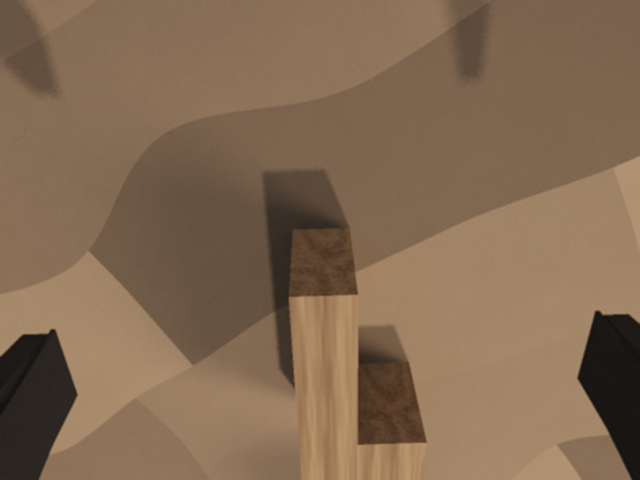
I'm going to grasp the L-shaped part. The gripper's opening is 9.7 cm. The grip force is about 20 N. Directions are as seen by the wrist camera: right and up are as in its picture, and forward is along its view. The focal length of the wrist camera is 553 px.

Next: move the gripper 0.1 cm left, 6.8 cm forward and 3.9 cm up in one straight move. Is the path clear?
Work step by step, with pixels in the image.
Path of the gripper's tip: (325, 354) to (320, 183)
Height above the table: 6.8 cm to -1.0 cm
After 7.0 cm, a finger hits the table at (482, 214).
Answer: No

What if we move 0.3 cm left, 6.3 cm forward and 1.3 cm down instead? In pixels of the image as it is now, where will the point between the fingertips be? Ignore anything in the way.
(315, 353)

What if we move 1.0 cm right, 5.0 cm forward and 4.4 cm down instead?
(359, 474)
